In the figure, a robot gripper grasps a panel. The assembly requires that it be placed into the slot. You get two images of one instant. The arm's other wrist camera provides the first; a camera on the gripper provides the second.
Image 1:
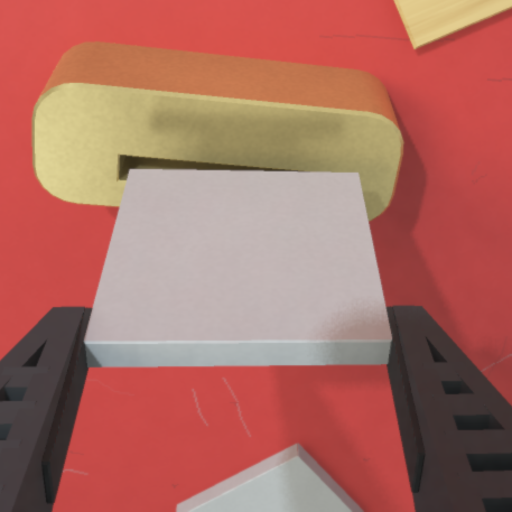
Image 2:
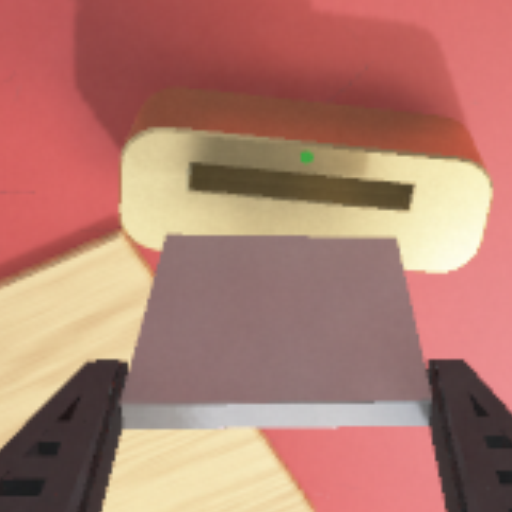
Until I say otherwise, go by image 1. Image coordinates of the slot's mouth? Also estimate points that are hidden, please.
(228, 177)

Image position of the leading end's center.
(245, 180)

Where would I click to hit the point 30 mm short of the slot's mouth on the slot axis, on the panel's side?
(220, 302)

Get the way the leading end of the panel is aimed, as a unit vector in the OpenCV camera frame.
[-0.09, -0.46, 0.88]

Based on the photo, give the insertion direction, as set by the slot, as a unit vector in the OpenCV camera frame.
[-0.09, -0.45, 0.89]

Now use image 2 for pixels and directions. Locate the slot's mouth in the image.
(302, 187)

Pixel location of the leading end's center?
(283, 246)

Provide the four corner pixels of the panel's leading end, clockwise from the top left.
(166, 233), (396, 236), (394, 257), (167, 255)

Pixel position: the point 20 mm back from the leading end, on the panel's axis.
(281, 330)

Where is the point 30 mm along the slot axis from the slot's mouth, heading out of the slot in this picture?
(304, 304)

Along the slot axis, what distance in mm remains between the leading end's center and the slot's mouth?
8.9 mm

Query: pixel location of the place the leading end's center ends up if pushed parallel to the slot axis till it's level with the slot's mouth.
(283, 215)

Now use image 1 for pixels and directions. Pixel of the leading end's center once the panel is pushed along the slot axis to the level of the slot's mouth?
(246, 150)

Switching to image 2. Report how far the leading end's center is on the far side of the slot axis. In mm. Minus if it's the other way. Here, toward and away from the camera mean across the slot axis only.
4.9

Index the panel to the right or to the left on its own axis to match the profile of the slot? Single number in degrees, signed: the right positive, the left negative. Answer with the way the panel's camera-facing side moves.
4.8

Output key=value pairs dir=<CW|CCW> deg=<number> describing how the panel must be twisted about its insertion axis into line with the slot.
dir=CW deg=4.8

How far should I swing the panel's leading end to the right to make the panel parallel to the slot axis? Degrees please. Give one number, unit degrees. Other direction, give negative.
0.1
